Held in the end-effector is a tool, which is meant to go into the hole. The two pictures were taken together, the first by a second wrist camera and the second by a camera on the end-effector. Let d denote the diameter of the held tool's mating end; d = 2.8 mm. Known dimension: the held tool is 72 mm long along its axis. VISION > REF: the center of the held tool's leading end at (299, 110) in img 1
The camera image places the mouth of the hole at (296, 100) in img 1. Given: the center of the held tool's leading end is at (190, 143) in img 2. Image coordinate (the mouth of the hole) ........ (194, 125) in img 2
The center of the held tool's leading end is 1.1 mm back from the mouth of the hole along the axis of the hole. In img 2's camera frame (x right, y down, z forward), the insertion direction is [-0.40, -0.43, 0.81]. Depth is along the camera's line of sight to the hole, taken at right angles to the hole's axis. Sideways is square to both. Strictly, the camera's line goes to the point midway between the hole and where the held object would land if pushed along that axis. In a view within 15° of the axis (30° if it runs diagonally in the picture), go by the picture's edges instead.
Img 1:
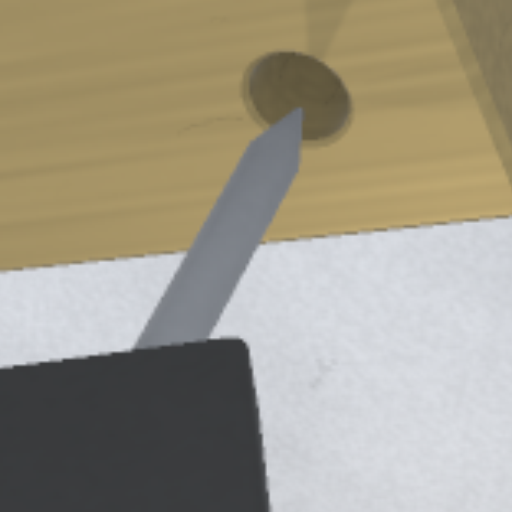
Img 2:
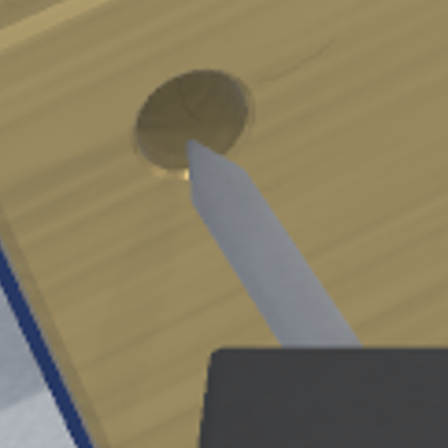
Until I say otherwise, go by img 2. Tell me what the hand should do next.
It's lined up and straight, so guide it straight in.
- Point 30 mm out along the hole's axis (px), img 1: (71, 492)
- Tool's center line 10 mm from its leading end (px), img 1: (233, 230)
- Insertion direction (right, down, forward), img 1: [0.40, -0.49, 0.78]
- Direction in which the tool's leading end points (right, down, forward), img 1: [0.40, -0.51, 0.76]
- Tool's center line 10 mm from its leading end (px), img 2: (265, 258)
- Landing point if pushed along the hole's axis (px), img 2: (183, 130)
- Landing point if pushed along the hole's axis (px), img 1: (306, 98)
